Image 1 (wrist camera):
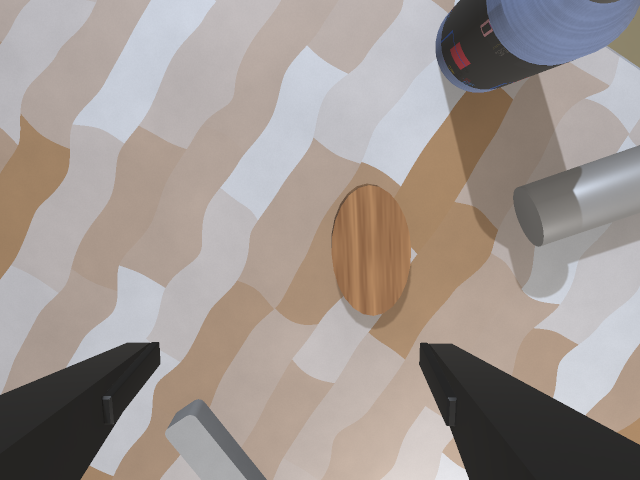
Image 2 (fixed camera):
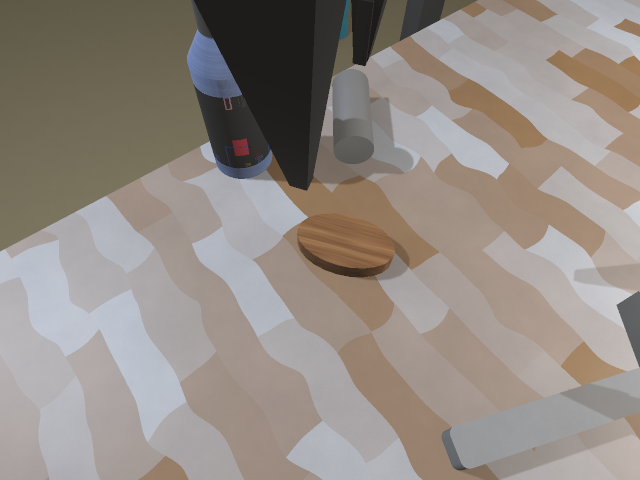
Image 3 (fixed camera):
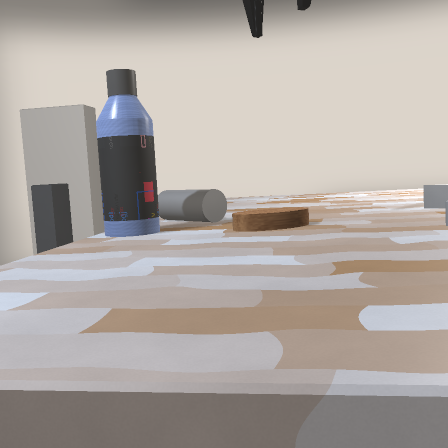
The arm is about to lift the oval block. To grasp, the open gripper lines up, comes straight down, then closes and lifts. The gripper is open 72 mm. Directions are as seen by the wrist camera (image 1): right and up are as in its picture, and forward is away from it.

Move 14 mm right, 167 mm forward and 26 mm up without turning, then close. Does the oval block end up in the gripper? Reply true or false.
false
